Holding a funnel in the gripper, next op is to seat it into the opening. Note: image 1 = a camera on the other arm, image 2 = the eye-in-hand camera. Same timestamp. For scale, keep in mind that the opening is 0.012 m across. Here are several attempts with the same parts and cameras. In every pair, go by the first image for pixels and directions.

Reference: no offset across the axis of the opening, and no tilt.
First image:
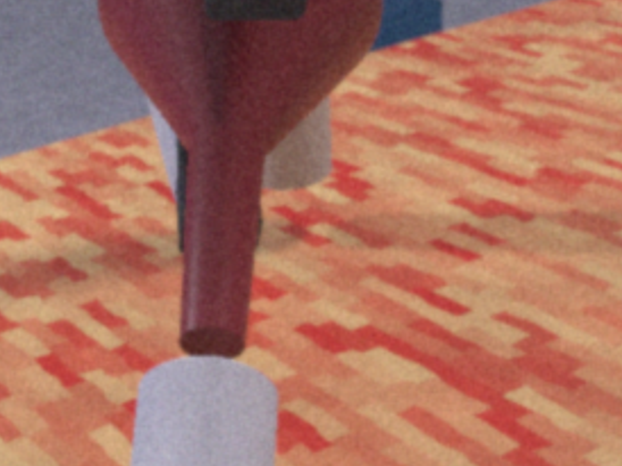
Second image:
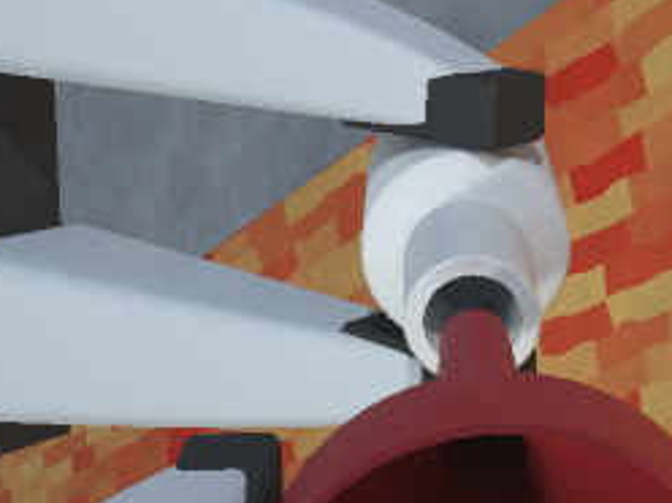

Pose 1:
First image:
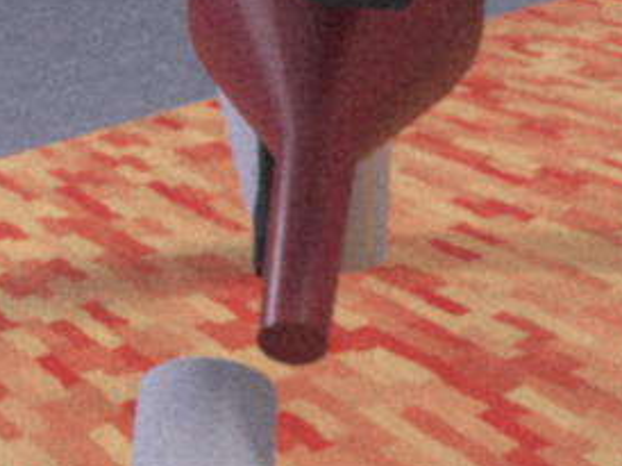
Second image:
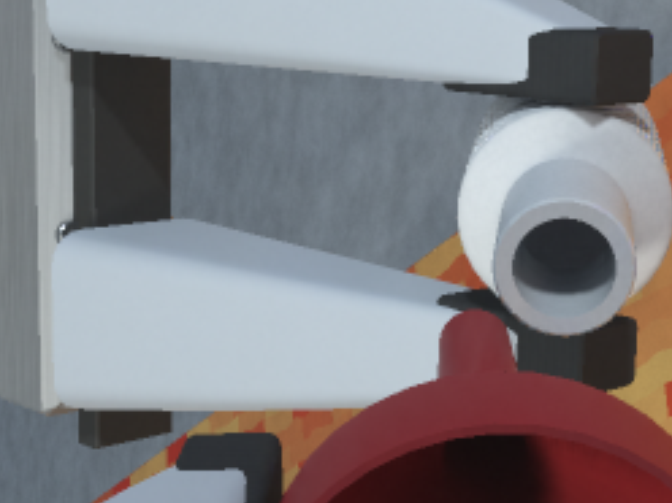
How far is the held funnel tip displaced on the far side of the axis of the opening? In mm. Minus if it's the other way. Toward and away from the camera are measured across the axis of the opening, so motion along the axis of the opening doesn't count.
-9.6

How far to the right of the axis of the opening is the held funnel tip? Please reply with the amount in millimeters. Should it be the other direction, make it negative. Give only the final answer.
9.4

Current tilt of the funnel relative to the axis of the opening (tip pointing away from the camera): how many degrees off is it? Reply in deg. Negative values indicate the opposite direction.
-6
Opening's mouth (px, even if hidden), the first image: (208, 390)
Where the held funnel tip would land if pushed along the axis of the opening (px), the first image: (291, 353)
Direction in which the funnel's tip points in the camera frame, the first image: [-0.16, 0.83, -0.53]

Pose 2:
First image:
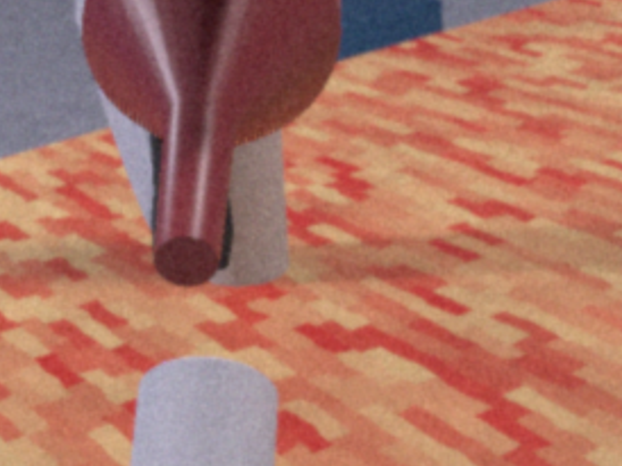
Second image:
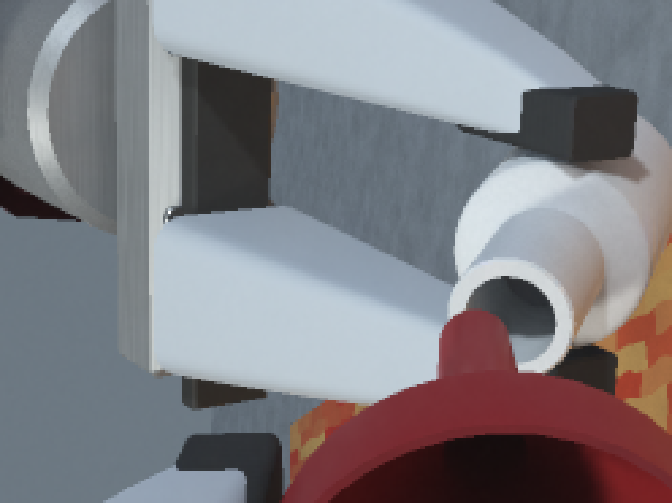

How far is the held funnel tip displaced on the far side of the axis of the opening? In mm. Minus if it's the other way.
-0.2

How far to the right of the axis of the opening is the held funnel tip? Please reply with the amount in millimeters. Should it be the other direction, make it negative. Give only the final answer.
-4.0

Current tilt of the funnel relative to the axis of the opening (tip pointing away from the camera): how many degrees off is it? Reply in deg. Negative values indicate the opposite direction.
-16
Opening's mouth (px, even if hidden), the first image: (208, 390)
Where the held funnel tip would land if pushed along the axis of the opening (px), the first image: (174, 387)
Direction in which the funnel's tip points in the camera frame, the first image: [-0.09, 0.73, -0.68]

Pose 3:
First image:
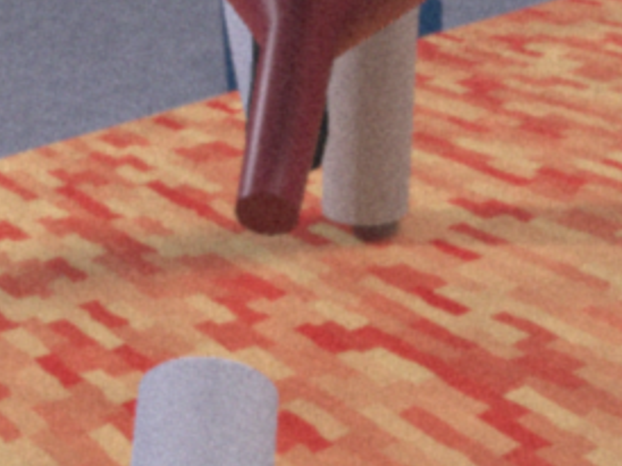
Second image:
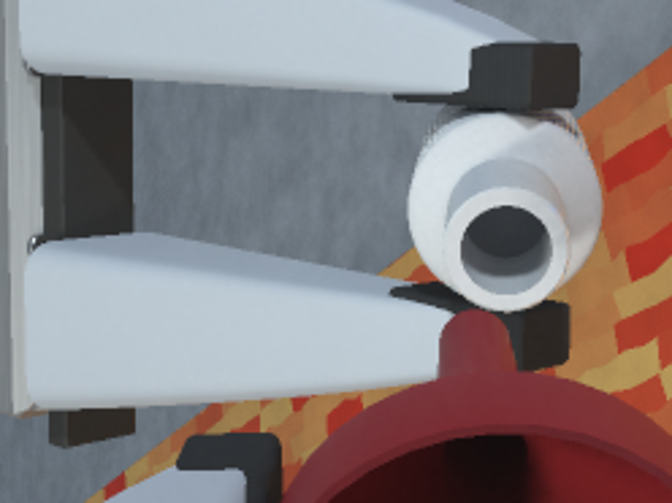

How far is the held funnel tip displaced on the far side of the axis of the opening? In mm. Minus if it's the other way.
-3.5

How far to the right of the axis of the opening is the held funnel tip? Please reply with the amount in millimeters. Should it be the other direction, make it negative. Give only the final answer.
5.6

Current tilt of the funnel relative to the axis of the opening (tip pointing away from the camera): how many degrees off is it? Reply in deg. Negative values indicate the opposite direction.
-3
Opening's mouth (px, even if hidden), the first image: (208, 390)
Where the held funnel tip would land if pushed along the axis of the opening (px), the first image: (256, 379)
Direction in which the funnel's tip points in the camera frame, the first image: [-0.19, 0.85, -0.49]

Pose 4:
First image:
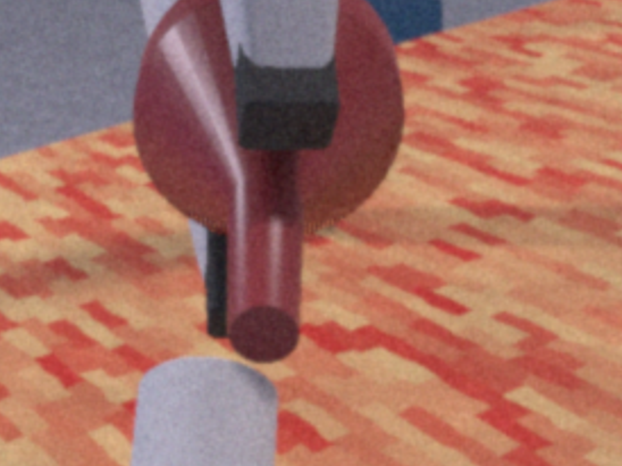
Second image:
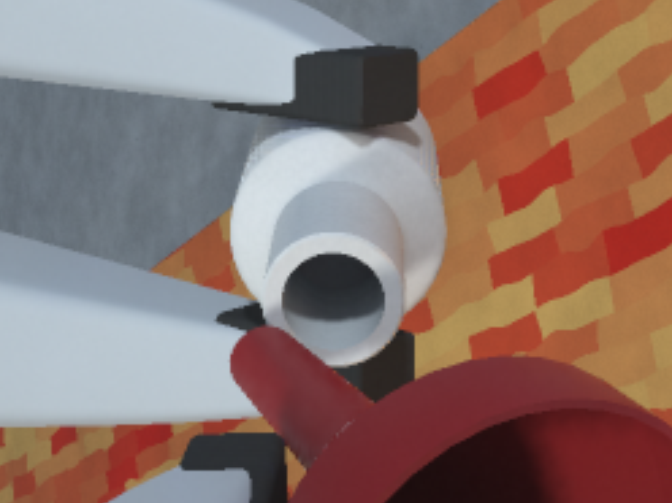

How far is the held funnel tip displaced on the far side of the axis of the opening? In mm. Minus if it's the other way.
-7.7

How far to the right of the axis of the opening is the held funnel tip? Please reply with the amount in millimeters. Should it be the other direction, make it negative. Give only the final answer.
6.1

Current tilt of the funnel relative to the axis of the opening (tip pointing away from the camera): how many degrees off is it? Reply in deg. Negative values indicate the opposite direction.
-23
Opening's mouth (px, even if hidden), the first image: (208, 390)
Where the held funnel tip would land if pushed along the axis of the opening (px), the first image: (262, 361)
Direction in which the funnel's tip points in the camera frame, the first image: [-0.08, 0.63, -0.77]
